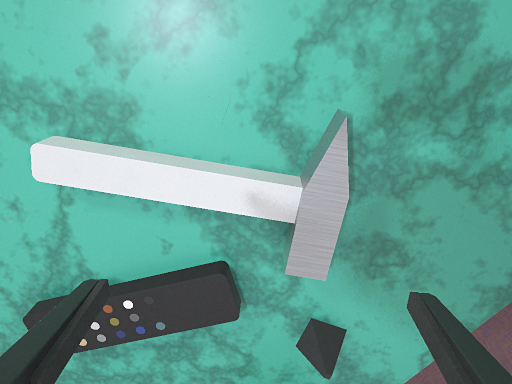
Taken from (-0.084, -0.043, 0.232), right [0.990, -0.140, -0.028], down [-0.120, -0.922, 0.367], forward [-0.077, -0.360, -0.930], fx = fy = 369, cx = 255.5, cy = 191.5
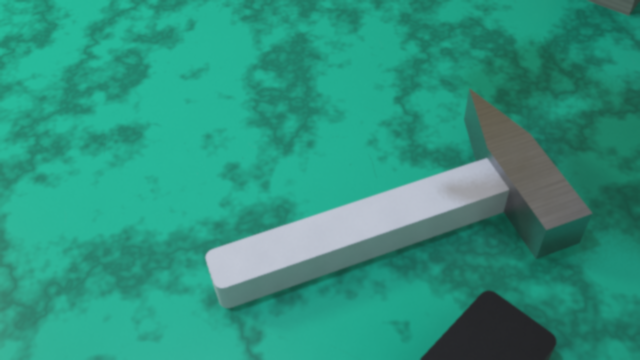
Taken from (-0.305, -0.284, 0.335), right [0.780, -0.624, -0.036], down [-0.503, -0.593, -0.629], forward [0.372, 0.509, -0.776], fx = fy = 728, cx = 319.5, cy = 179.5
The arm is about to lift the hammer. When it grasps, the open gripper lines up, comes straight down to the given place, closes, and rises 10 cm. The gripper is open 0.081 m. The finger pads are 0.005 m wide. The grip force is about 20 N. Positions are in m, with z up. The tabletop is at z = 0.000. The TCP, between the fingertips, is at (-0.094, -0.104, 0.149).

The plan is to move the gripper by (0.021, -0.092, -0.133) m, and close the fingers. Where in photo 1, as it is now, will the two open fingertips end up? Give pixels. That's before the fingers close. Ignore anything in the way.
(251, 277) and (368, 282)

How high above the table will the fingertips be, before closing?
0.016 m

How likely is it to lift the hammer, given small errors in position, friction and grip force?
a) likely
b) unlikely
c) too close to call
b

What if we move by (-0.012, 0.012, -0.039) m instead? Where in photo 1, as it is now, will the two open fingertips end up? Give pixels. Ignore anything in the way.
(111, 197) and (335, 206)

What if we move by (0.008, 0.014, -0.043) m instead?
(165, 180) and (388, 189)
